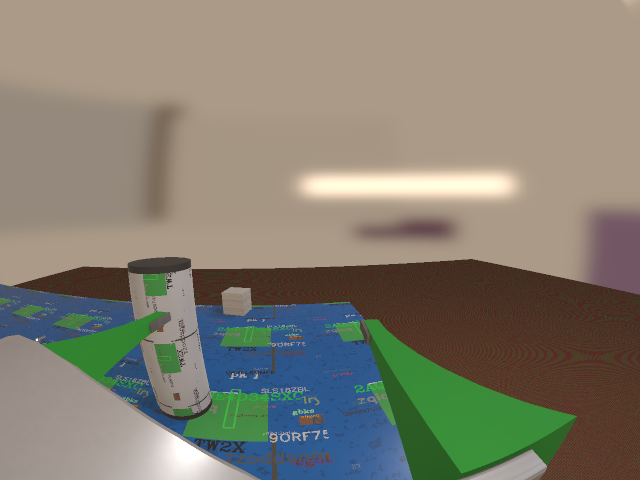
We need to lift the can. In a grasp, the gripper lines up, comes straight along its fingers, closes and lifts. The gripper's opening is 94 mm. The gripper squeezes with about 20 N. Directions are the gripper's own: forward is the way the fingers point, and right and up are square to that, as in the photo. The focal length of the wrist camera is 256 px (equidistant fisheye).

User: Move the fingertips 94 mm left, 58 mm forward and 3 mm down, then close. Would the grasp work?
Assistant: Yes.

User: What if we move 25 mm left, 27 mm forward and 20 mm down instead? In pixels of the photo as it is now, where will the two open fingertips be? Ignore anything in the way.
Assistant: (165, 326) and (308, 337)

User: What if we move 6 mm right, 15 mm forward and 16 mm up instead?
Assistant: (190, 279) and (368, 281)

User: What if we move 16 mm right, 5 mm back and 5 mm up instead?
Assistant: (192, 311) and (398, 314)

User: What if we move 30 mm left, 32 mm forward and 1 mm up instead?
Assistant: (158, 294) and (299, 301)

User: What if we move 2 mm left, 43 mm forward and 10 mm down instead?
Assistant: (202, 308) and (345, 312)

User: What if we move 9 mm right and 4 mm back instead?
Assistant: (181, 320) and (379, 325)

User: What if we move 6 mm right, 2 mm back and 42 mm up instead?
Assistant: (170, 234) and (376, 232)

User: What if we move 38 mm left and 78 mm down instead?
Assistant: (150, 414) and (287, 439)
